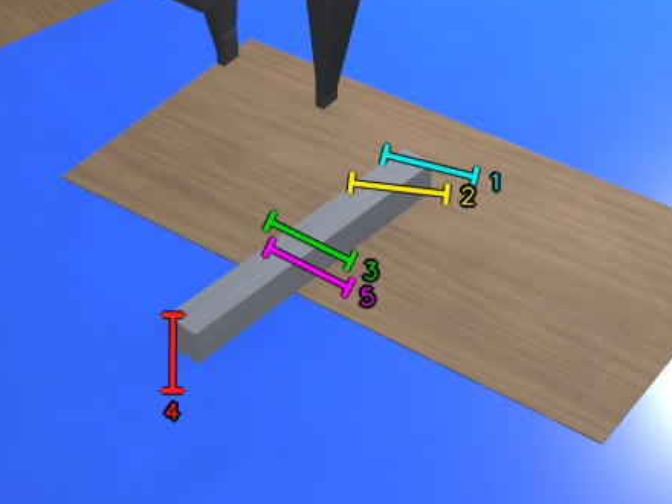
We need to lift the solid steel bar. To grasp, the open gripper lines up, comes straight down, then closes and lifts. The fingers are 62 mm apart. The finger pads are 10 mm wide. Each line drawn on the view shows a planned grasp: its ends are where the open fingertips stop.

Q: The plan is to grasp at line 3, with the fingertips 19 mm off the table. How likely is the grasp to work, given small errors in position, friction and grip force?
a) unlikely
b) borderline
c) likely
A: c
